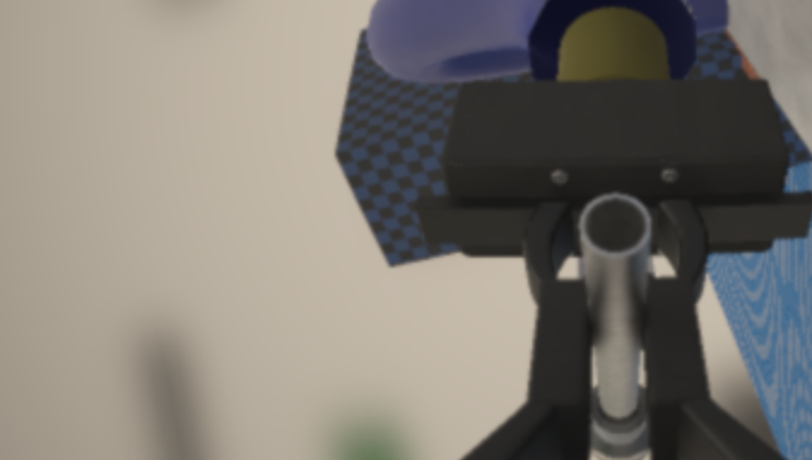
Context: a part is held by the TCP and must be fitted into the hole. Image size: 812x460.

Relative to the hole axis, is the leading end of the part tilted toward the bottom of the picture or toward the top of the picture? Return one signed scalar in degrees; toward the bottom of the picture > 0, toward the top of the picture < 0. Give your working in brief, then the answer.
Leading end at x=618, y=399
50 mm back along its center line: x=617, y=329
If it were straight, that would be at x=616, y=358
The difference has a component of 28.8 px toward the top of the picture
At about 5.83 px/mm, that's 28.8 / 5.83 = 4.9 mm
Its tail end leans asin(4.9 / 50) = 6° that way, so its leading end points toward the bottom of the picture
So: +6
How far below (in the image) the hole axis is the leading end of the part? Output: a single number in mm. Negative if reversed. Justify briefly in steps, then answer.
Leading end at x=618, y=399, hole at x=618, y=404
Gap along the axis ≈ 10.1 mm
Pushed straight in, it lands at x=618, y=405
Its miss has a component of 0.9 px toward the bottom of the picture
Scale that way ≈ 4.02 px/mm
Offset = 0.9 / 4.02 = 0.2 mm
So: +0.2
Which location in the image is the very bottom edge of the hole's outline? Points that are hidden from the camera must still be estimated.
x=618, y=425
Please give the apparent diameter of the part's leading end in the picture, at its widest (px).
38
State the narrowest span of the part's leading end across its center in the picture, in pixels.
35
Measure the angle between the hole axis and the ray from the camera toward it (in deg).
8
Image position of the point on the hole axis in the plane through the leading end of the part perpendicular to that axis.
x=618, y=398
